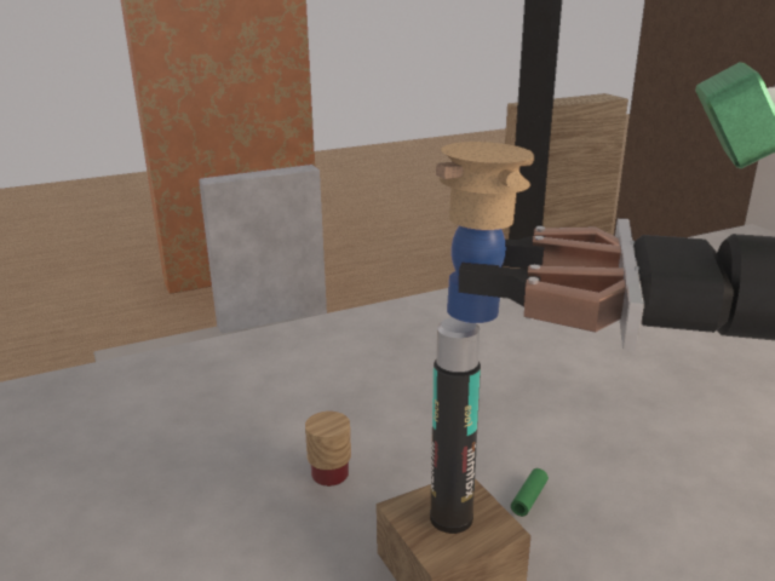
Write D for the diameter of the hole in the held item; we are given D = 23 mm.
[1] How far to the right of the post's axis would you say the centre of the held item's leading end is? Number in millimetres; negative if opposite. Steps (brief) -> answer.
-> Bottom at (472, 312), post at (458, 324)
Gap along the axis ≈ 7.8 mm
Pushed straight on, it lands at (471, 325)
Its miss has a component of 13.2 px to the right
Scale that way ≈ 1.9 px/mm
Offset = 13.2 / 1.9 = 6.9 mm
Answer: 6.9

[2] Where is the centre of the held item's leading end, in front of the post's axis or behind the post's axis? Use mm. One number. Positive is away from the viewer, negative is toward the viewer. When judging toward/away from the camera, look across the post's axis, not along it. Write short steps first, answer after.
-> Bottom at (472, 312), post at (458, 324)
Gap along the axis ≈ 7.8 mm
Pushed straight on, it lands at (471, 325)
Its miss has a component of 0.3 px toward the viewer
Scale that way ≈ 0.87 px/mm
Offset = 0.3 / 0.87 = 0.3 mm
Answer: -0.3

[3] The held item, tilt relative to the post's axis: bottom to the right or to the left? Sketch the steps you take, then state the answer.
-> Bottom at (472, 312)
50 mm back along its center line: (480, 220)
If it were straight, that would be at (476, 221)
The difference has a component of 4.1 px to the right
At about 2.04 px/mm, that's 4.1 / 2.04 = 2.0 mm
Its top leans asin(2.0 / 50) = 2° that way, so its bottom points to the left
Answer: left
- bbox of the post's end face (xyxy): [441, 316, 476, 332]
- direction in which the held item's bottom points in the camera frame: [-0.04, 0.91, 0.42]
